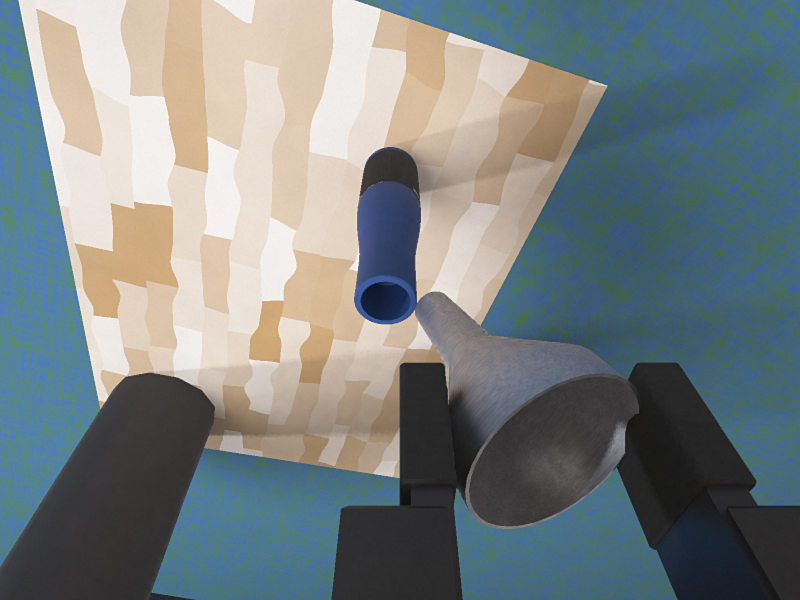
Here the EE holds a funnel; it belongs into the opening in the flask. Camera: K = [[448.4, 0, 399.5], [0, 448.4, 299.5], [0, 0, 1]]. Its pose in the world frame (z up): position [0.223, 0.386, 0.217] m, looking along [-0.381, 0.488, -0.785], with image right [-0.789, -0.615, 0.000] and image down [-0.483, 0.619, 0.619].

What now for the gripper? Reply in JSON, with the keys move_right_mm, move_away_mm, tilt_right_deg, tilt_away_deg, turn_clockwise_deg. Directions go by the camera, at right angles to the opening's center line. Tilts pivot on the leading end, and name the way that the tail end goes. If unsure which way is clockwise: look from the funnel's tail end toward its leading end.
{"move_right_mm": -14.8, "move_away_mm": -0.1, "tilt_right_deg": -20, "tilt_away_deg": 8, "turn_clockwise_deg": 0}
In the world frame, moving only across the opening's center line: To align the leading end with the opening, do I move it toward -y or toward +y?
+y
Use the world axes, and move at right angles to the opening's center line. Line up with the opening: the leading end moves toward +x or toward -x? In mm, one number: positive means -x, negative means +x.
-11.5
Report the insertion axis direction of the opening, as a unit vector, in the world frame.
[0.00, 0.00, -1.00]
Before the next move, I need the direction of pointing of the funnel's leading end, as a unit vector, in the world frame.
[0.18, 0.32, -0.93]
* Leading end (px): (432, 308)
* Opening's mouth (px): (385, 301)
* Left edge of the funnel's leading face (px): (414, 311)
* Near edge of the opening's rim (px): (384, 281)
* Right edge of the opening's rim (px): (410, 301)
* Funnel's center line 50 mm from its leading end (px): (521, 414)
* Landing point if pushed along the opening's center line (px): (431, 300)
